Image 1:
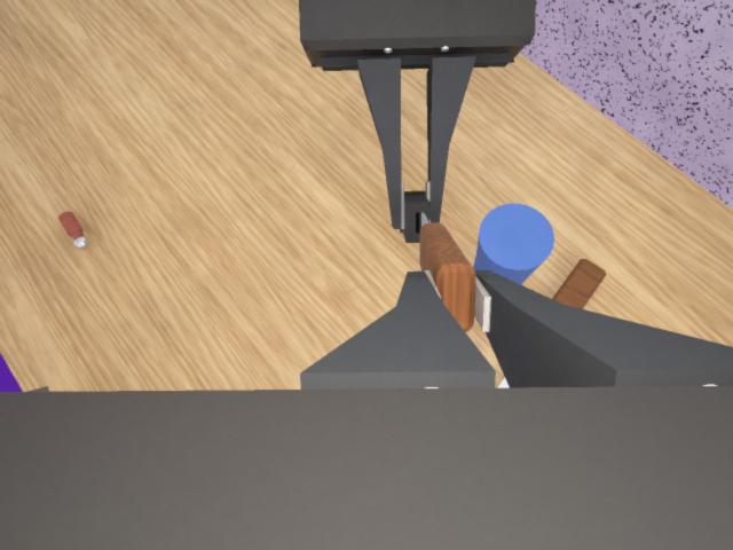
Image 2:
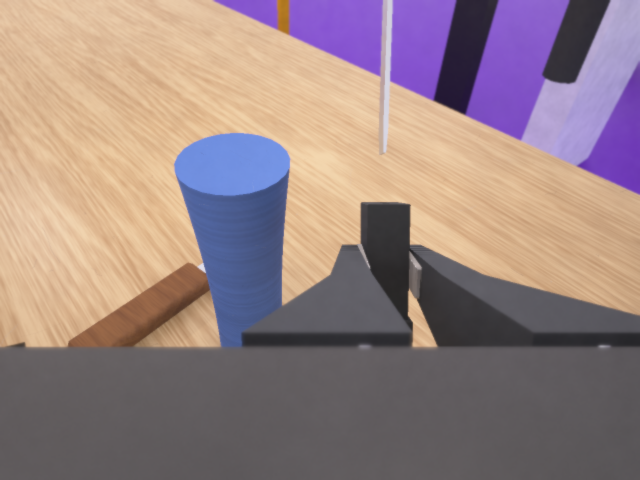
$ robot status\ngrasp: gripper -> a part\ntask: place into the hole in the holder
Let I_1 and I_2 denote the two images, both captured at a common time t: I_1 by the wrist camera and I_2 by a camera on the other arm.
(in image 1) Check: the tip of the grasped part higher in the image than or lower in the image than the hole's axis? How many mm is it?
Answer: 2.9 mm higher
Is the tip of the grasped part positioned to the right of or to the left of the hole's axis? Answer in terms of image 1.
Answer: Right
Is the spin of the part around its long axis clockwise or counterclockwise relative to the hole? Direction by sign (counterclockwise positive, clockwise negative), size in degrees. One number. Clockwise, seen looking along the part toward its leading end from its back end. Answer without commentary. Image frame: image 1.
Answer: 0
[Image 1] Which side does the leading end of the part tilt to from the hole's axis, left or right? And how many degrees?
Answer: 1 deg right
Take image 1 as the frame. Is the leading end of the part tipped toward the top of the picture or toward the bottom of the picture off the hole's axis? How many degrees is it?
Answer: 0 deg
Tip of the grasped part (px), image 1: (422, 222)
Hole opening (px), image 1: (417, 222)
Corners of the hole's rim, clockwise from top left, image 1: (415, 212), (419, 212), (419, 233), (415, 233)
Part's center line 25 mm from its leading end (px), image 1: (425, 230)
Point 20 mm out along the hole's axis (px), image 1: (420, 228)
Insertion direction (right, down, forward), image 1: [0.02, -0.26, 0.96]
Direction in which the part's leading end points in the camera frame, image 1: [0.04, -0.26, 0.96]
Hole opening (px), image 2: (383, 202)
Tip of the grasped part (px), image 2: (382, 153)
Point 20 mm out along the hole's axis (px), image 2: (384, 147)
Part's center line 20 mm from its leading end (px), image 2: (384, 95)
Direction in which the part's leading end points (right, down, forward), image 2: [-0.02, 0.99, 0.11]
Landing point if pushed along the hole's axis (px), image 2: (381, 203)
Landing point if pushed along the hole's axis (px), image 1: (419, 218)
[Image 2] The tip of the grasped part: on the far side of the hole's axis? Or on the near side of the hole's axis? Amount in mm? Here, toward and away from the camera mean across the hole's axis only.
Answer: 3.0 mm to the near side
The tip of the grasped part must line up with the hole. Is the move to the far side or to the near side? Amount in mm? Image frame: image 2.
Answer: 3.0 mm to the far side
